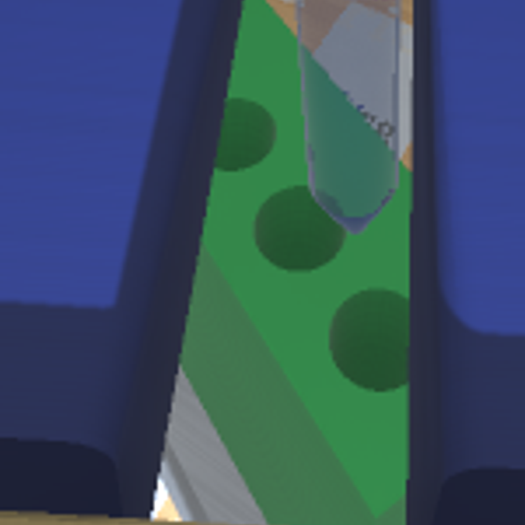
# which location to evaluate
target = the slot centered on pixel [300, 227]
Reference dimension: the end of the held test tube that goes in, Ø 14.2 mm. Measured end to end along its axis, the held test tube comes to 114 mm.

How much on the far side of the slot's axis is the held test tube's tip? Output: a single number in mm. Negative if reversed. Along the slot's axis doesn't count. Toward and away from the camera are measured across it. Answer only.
-6

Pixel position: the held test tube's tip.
(355, 224)

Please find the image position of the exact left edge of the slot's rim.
(253, 223)

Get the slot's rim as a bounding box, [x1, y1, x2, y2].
[253, 186, 346, 271]

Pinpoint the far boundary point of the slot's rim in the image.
(305, 186)

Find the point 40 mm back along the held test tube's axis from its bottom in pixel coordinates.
(349, 59)

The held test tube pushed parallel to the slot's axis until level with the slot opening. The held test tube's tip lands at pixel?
(350, 261)

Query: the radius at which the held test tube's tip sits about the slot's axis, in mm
11 mm
